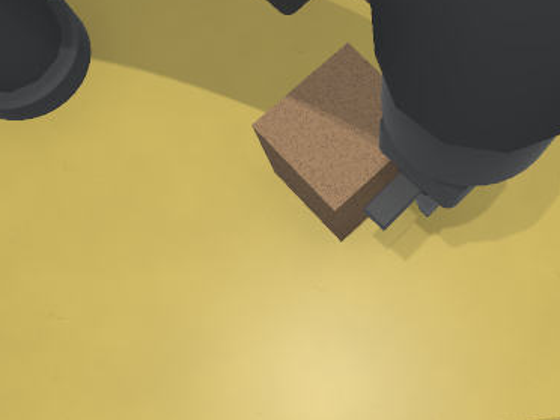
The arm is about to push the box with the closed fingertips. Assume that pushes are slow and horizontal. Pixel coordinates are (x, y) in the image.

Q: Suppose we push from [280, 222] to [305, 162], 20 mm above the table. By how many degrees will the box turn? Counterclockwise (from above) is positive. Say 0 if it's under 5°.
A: -23
